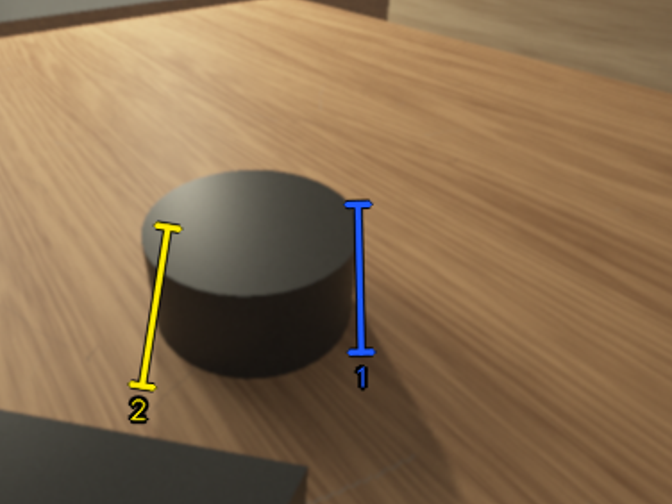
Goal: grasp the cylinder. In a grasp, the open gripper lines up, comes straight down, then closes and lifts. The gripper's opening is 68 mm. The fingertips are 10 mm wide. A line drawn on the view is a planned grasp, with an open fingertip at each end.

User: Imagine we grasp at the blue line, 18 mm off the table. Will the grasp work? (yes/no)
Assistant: no
